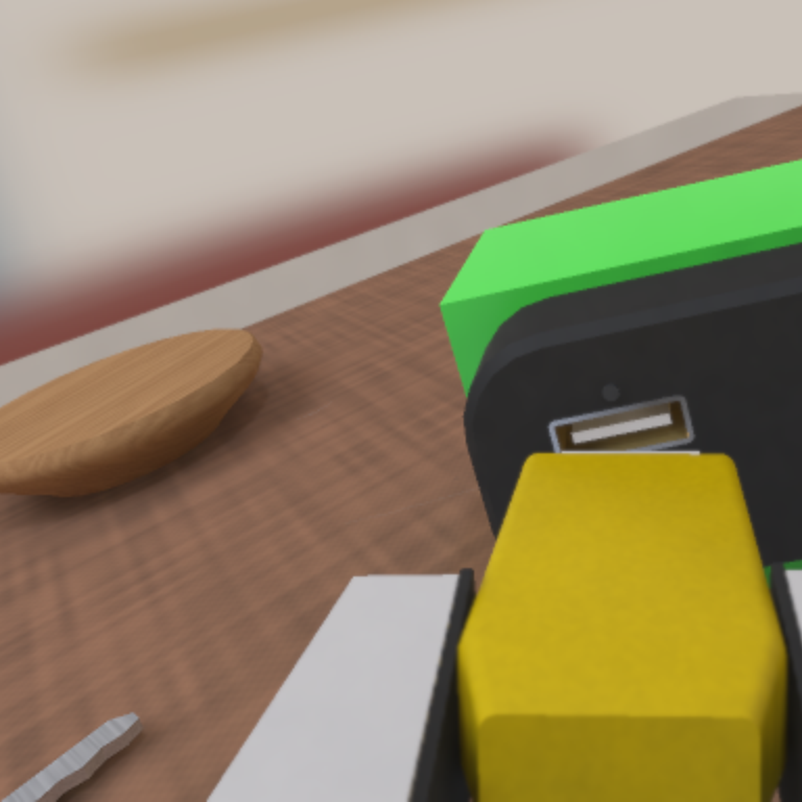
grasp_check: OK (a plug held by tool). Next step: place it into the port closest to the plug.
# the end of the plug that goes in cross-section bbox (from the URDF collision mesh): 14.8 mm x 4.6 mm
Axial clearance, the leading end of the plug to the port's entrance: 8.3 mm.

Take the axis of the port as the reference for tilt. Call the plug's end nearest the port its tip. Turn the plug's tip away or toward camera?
toward
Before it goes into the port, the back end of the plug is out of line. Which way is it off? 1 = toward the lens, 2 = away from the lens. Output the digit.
1
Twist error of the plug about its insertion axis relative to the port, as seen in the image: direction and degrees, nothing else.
clockwise 12.4°
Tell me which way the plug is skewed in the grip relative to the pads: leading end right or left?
right
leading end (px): [630, 470]
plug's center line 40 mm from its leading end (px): [620, 739]
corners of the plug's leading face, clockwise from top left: [562, 449], [699, 450], [699, 492], [562, 491]
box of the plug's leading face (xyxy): [562, 449, 699, 492]
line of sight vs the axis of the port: 29.2°
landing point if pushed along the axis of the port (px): [630, 431]
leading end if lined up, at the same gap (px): [620, 471]
